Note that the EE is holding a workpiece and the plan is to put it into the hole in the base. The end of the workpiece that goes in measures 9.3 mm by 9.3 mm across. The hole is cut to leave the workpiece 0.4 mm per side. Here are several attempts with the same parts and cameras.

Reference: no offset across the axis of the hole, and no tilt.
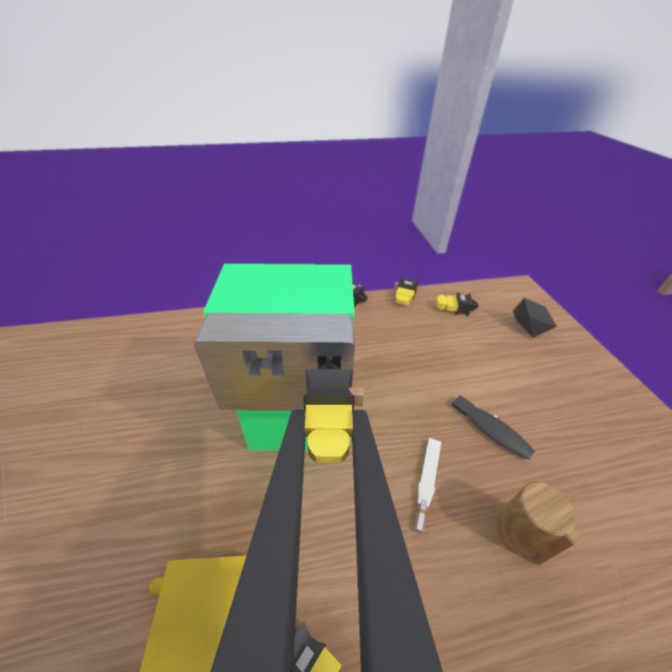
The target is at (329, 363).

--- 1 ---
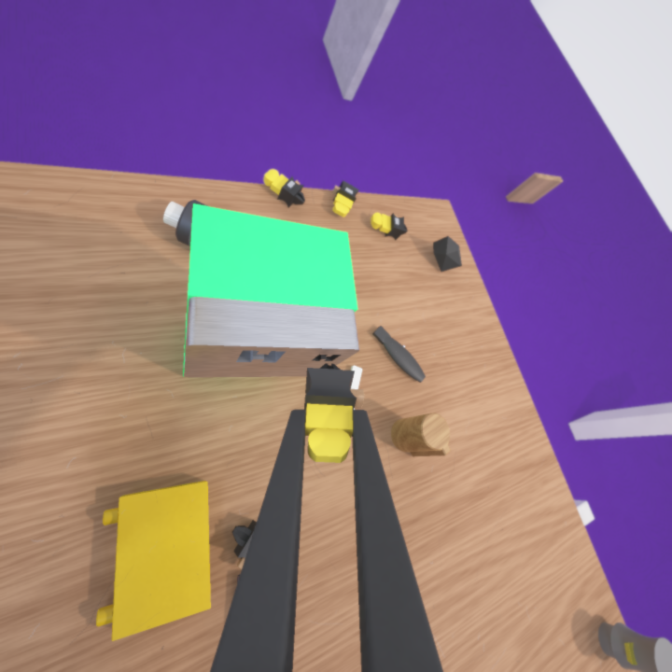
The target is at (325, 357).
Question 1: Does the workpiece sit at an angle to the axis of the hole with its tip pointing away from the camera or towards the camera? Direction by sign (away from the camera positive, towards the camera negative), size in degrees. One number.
27
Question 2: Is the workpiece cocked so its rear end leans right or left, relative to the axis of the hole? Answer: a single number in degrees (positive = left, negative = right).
5

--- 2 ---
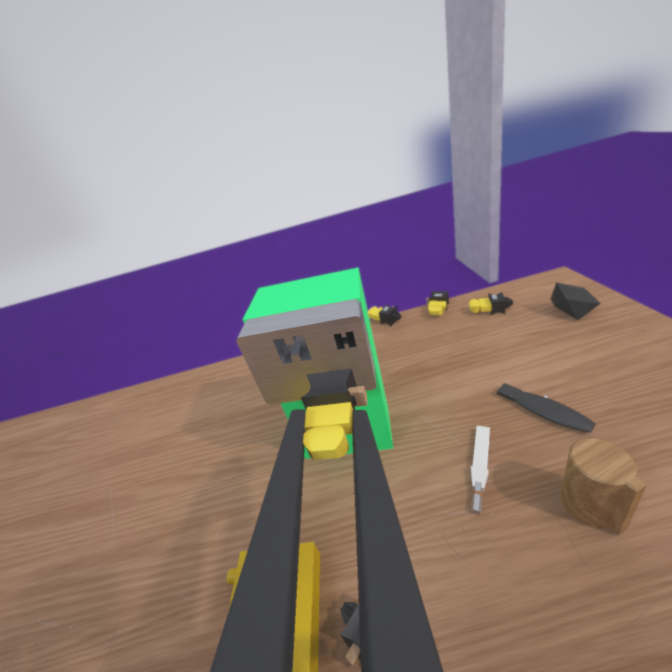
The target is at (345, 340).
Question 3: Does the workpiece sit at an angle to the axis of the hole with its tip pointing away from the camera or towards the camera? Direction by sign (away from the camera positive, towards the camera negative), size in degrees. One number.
0
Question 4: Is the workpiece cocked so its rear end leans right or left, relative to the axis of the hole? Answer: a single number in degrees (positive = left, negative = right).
3

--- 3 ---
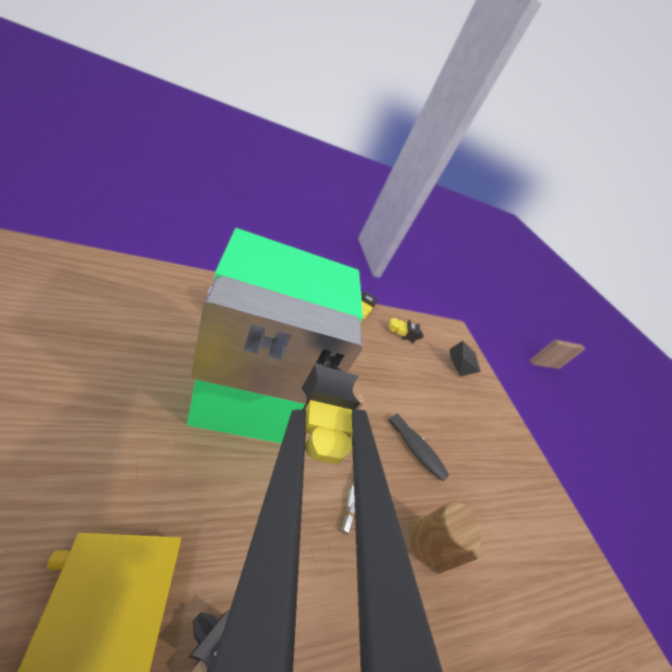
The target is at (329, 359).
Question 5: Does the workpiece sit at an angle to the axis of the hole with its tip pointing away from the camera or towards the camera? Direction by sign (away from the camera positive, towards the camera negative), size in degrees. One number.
0
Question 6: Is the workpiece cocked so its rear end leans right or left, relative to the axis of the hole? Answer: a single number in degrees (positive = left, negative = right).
0

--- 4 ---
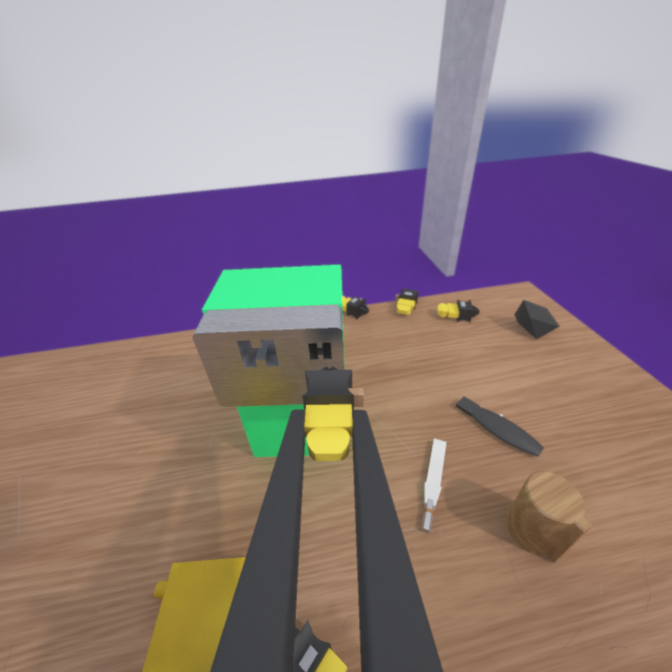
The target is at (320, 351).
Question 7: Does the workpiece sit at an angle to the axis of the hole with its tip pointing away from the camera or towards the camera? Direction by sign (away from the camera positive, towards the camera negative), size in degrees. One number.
0
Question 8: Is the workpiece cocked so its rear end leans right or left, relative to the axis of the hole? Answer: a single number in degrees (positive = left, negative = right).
0

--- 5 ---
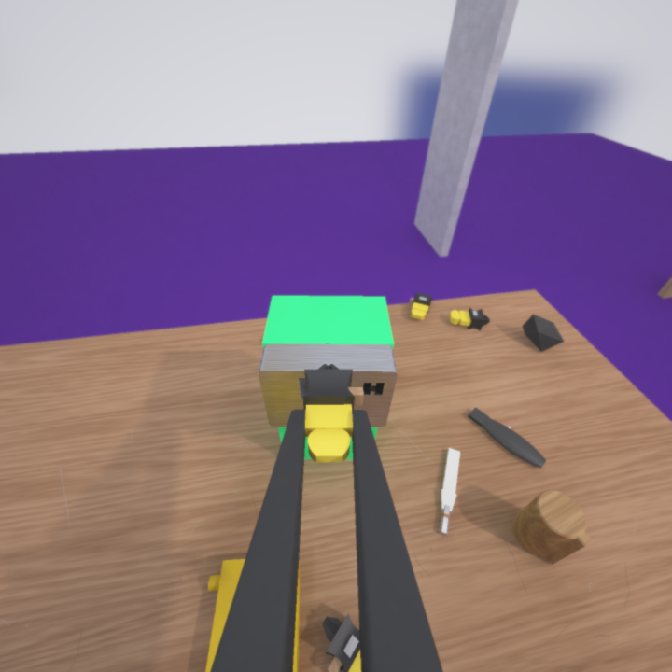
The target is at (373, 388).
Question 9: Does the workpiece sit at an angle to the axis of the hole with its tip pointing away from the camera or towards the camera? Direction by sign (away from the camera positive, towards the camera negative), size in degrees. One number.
1
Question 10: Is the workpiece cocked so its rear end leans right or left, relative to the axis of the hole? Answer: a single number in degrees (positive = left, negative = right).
-1

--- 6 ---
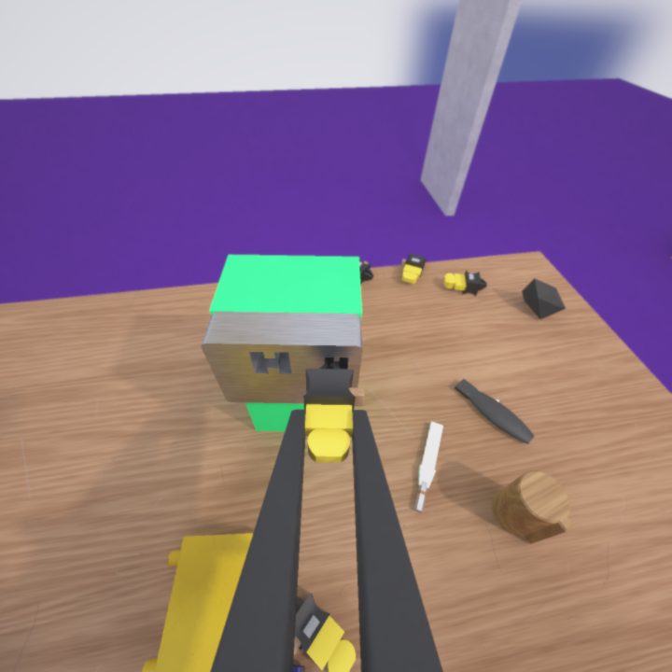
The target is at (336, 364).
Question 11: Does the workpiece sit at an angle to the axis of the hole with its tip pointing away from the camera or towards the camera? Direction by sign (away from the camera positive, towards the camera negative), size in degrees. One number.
7
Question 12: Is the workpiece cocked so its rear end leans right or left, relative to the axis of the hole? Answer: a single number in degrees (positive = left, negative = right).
-1
